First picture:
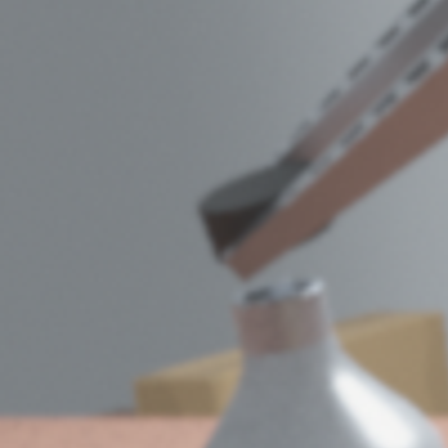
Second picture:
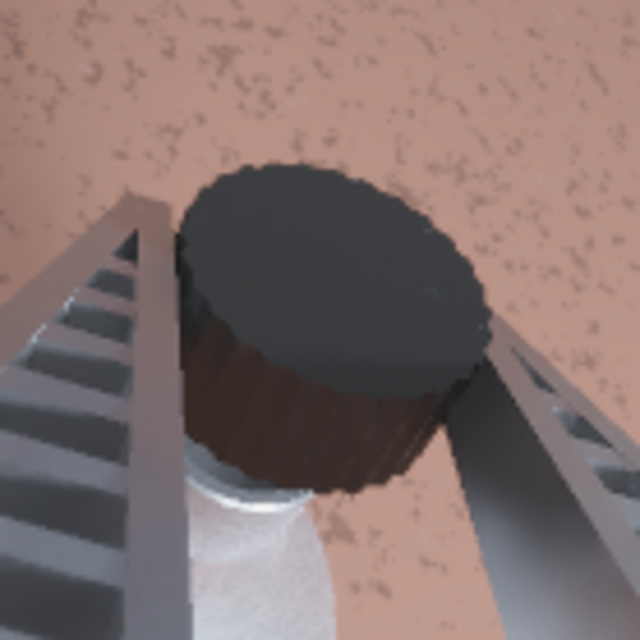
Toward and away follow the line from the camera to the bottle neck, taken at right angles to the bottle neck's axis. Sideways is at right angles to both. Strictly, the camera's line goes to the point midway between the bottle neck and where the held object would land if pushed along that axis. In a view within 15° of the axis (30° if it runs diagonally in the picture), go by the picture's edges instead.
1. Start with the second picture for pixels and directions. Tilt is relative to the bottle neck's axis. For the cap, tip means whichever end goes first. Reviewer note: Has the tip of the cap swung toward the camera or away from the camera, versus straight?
The tip has swung 6° toward the camera.
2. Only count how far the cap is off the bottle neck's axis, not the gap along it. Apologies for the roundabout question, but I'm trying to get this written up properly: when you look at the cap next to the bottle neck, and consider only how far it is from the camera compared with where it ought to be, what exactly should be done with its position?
Move it farther from the camera
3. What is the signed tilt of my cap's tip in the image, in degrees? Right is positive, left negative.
8°
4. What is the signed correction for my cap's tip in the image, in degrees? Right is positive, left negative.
-8°
